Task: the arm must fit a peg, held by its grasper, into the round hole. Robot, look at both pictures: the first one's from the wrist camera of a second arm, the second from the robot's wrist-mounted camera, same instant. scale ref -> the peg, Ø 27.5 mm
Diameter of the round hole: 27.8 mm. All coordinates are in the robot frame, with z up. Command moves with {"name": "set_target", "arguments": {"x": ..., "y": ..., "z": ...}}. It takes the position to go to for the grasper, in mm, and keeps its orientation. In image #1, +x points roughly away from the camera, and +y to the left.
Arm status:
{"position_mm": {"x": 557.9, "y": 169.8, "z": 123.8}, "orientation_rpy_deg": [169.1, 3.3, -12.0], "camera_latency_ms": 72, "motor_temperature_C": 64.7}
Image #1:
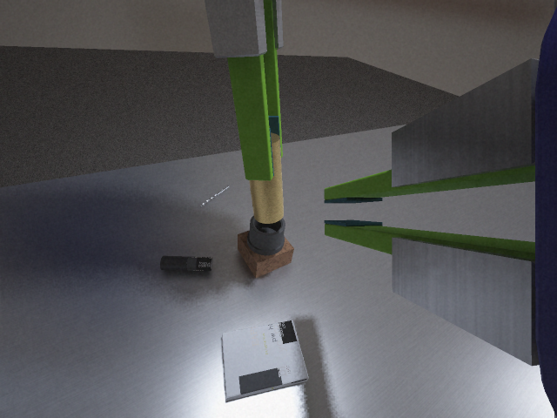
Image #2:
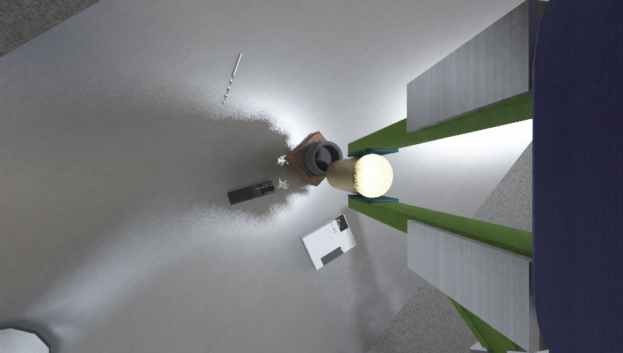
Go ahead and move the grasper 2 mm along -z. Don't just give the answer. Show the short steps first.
Now at {"x": 557.9, "y": 169.8, "z": 123.8}
Move by {"x": 0.0, "y": 0.0, "z": -2.0}
x: 557.9 + 0.0 = 557.9
y: 169.8 + 0.0 = 169.8
z: 123.8 - 2.0 = 121.8
Answer: {"name": "set_target", "arguments": {"x": 557.9, "y": 169.8, "z": 121.8}}
